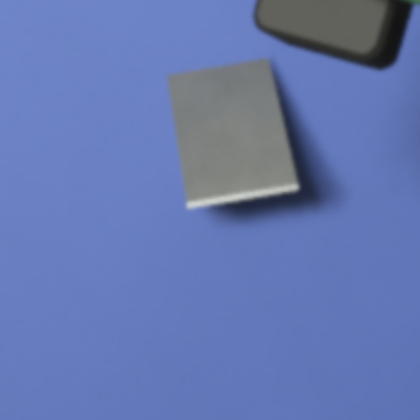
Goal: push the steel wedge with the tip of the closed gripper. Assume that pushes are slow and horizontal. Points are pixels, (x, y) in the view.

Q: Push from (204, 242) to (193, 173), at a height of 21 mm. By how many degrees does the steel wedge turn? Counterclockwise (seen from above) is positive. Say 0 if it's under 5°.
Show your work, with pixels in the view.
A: In the view, it goes mostly up.
The center of mass is at (232, 146).
The push's line passes left of the center of mass.
Pushing up, left of the center of mass, turns it clockwise.
Answer: -32
